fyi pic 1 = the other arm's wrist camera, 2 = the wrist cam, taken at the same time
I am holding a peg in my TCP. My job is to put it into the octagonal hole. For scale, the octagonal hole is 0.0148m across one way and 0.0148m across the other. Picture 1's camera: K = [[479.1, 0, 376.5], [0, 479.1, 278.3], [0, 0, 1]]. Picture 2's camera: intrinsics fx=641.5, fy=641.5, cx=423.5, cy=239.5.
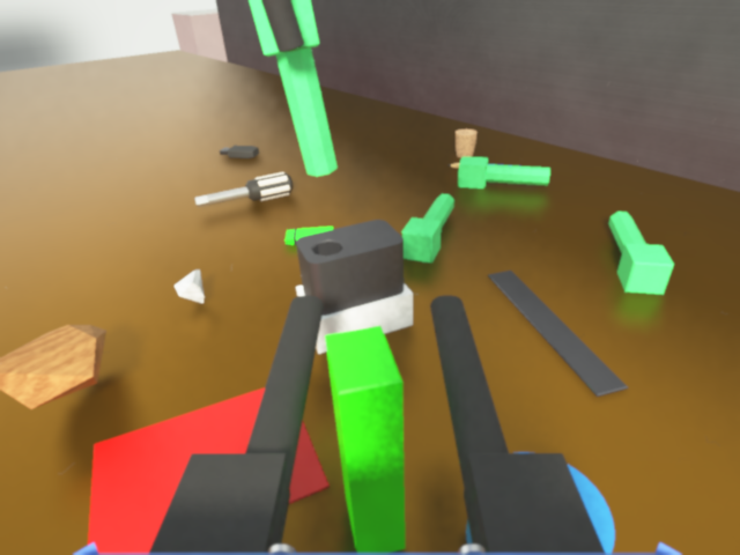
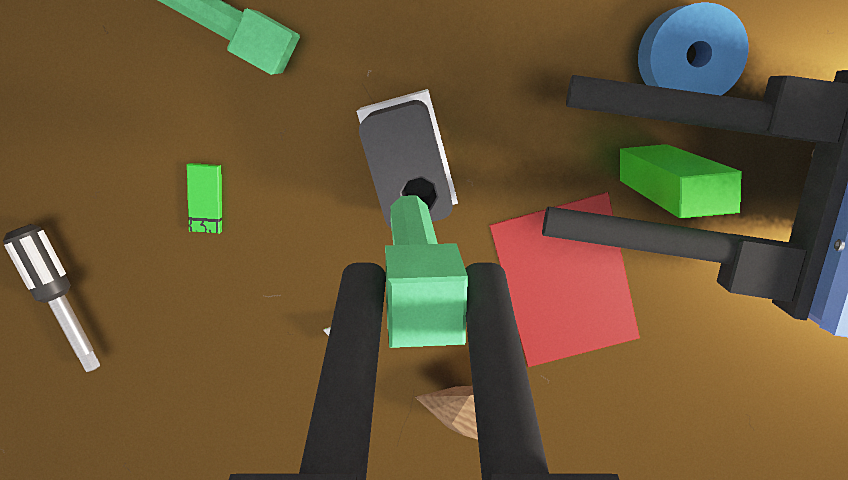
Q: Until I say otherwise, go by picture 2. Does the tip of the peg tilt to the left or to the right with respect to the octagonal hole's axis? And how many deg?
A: left, 5°

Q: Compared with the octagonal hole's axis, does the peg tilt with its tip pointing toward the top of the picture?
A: yes

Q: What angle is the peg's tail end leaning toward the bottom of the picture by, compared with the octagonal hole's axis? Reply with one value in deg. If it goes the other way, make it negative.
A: 7

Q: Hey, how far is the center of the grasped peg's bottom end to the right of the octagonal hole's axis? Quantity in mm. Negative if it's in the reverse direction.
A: -3.7

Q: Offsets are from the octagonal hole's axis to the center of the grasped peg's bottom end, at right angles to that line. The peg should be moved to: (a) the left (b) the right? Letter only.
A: b
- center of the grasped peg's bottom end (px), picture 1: (322, 168)
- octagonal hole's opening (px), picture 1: (327, 247)
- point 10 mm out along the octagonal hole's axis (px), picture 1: (325, 230)
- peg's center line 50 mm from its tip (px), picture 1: (295, 57)
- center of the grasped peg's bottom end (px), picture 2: (408, 213)
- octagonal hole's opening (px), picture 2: (419, 195)
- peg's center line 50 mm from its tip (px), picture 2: (419, 268)
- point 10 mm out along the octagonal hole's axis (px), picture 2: (418, 199)
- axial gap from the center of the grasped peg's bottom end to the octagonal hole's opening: 40.8 mm
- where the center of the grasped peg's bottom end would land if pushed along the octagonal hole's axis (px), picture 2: (410, 191)
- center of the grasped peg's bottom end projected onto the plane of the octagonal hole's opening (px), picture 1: (330, 243)
